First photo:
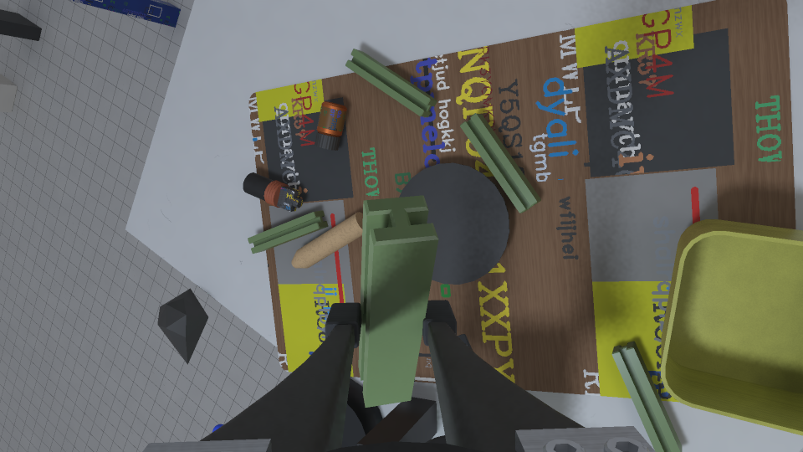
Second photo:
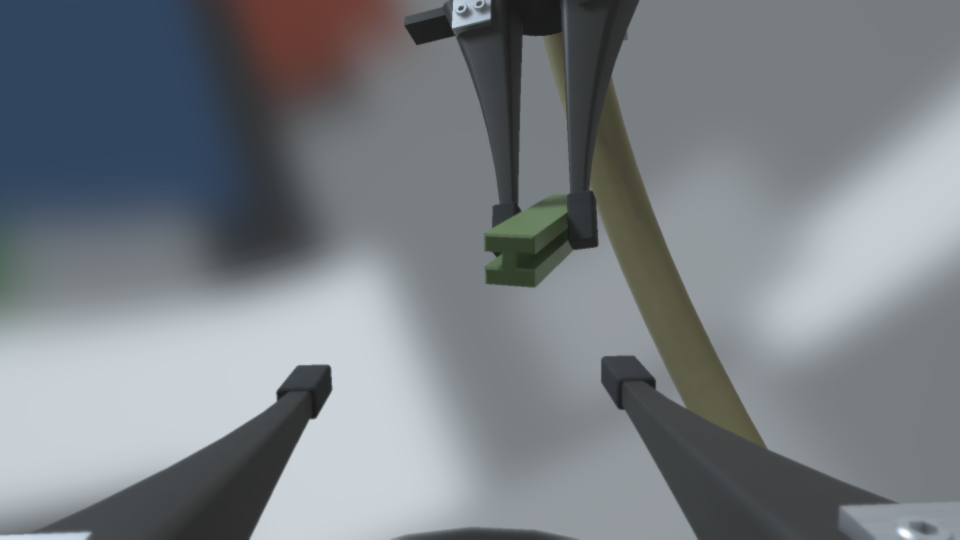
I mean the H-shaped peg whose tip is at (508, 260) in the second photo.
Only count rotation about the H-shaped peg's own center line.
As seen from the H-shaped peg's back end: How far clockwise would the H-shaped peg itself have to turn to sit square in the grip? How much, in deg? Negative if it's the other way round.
9.5
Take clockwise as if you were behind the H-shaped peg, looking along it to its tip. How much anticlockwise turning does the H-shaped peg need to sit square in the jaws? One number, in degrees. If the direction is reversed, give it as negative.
-9.5
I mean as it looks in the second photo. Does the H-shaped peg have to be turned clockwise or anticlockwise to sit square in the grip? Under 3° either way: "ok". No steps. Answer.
Anticlockwise
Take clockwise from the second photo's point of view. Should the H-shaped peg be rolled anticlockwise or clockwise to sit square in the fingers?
Anticlockwise
